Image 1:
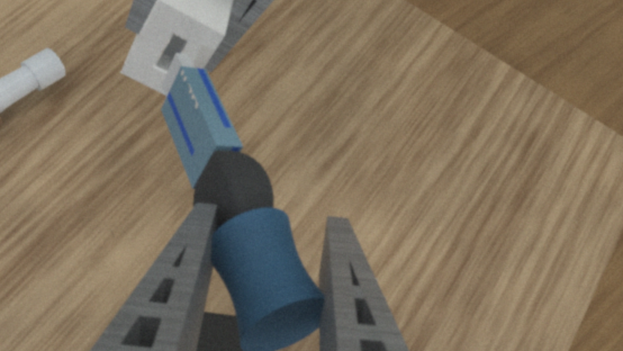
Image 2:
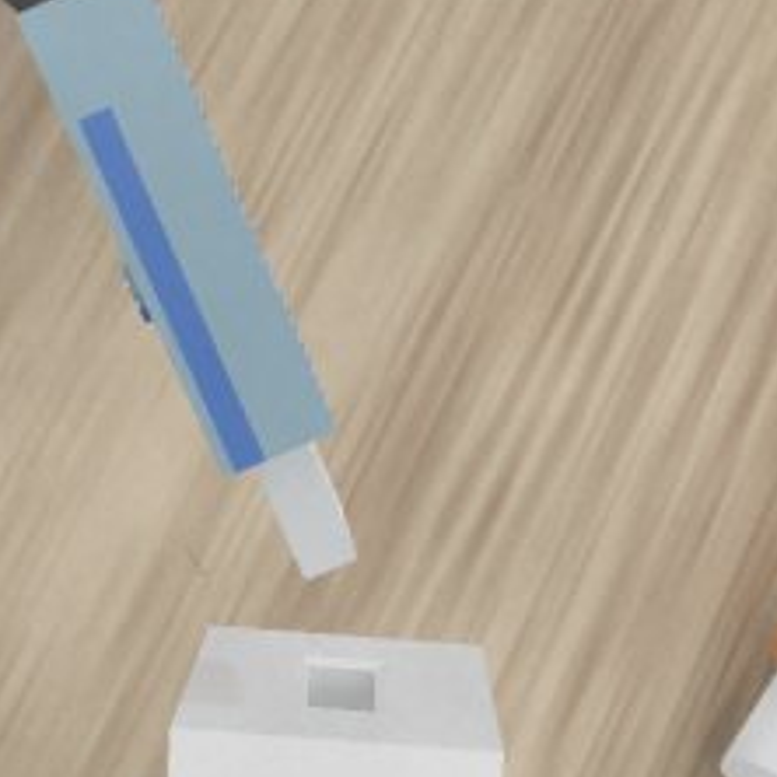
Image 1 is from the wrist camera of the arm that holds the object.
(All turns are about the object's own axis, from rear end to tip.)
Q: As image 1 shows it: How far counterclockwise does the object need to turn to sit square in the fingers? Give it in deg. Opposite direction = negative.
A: 24.7
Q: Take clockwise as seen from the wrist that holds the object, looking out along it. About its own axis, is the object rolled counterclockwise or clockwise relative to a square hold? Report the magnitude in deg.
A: clockwise, 24.7°
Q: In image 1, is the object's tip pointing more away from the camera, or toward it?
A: away
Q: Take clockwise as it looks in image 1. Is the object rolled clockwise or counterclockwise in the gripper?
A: clockwise
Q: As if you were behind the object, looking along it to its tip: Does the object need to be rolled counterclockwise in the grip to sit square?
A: yes
